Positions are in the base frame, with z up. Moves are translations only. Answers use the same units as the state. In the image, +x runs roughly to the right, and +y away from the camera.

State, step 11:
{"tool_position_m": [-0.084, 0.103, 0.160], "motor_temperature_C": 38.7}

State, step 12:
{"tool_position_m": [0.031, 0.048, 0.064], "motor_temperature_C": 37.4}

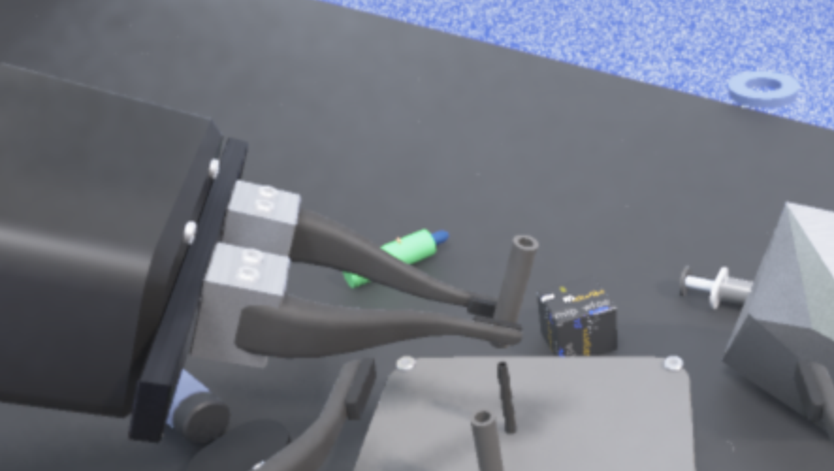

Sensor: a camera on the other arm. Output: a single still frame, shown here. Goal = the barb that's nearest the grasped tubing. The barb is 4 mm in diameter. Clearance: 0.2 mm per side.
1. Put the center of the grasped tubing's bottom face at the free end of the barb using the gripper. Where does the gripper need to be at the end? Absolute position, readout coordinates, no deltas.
[0.030, 0.051, 0.053]
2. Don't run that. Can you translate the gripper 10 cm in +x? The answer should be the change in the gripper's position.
[0.100, 0.000, 0.000]
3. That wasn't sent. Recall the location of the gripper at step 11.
[-0.084, 0.103, 0.160]
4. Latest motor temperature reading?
37.4 C
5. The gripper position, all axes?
[0.031, 0.048, 0.064]
